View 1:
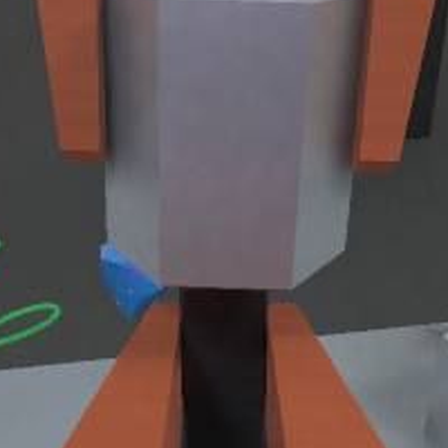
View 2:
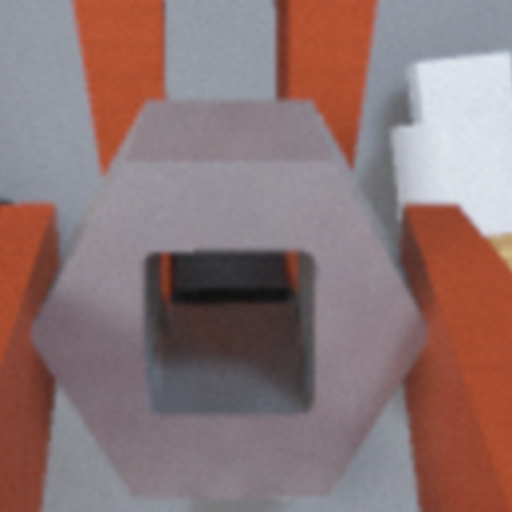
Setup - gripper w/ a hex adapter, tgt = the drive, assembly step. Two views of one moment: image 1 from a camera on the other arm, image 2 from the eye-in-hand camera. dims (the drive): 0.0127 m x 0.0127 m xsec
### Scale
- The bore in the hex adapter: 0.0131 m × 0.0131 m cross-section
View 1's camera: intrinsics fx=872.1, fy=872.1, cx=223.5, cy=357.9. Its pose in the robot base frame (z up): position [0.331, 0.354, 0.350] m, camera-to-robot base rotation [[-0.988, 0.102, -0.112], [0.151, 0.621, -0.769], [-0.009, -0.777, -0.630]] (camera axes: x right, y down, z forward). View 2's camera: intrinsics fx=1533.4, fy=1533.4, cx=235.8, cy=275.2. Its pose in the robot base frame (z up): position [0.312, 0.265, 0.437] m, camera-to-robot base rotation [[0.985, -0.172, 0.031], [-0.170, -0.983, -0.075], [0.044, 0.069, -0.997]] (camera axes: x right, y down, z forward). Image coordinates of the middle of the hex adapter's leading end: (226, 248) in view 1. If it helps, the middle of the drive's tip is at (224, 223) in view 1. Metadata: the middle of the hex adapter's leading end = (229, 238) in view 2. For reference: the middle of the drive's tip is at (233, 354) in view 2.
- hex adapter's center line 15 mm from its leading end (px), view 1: (230, 133)
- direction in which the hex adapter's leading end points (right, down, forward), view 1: [-0.03, 0.88, 0.47]
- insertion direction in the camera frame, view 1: [0.00, 0.89, 0.46]
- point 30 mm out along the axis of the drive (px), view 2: (247, 473)
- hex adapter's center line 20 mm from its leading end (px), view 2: (229, 293)
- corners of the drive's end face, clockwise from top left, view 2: (179, 304), (286, 302), (286, 402), (181, 405)
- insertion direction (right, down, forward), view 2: [-0.04, -0.27, 0.96]
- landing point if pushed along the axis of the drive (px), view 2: (229, 237)
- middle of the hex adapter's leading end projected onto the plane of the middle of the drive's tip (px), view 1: (226, 252)
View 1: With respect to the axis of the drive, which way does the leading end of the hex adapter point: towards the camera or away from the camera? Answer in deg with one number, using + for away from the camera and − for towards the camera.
1
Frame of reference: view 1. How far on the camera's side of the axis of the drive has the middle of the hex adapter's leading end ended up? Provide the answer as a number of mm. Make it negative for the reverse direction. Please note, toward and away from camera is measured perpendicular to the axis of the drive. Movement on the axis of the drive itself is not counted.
12.0
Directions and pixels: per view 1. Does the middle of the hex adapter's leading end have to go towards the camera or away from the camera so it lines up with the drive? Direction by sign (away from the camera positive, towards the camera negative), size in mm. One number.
12.0
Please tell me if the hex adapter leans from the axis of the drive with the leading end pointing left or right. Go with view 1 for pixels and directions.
left
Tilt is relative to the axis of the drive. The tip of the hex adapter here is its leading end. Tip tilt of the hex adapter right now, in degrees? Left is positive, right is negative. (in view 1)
+2°
